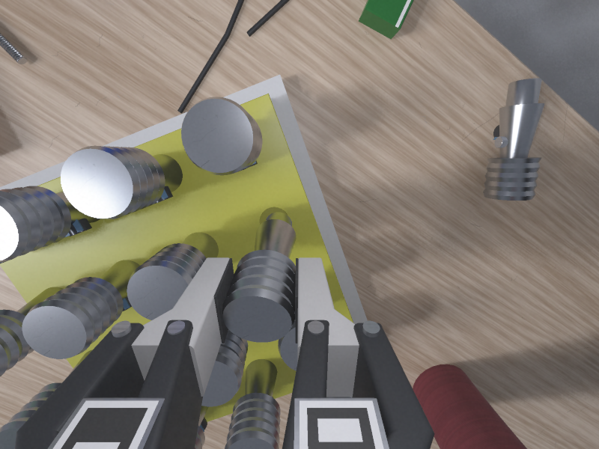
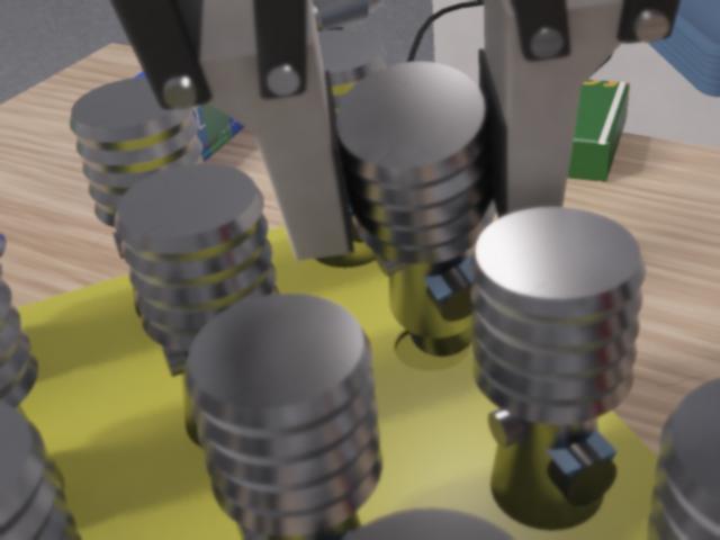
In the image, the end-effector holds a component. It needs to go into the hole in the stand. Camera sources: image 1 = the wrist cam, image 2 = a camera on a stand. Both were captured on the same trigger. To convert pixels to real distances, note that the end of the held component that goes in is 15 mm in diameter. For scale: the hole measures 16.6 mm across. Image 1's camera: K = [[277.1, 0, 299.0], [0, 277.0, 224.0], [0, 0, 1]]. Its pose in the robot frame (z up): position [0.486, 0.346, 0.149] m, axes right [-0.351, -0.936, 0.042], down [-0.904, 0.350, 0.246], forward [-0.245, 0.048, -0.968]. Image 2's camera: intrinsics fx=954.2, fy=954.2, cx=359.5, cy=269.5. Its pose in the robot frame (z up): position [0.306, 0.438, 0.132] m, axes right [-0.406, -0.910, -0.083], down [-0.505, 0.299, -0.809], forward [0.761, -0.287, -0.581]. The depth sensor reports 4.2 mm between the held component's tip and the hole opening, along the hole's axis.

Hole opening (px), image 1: (274,221)
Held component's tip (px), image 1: (279,223)
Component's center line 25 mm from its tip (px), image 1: (272,250)
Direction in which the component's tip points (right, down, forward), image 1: [0.05, -0.52, 0.85]
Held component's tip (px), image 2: (443,329)
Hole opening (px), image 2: (431,345)
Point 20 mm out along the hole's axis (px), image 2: (428,273)
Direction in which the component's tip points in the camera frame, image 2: [0.15, 0.59, 0.80]
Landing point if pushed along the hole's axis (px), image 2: (443,343)
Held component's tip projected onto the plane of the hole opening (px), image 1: (279,221)

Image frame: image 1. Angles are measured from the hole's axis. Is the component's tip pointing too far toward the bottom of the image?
No
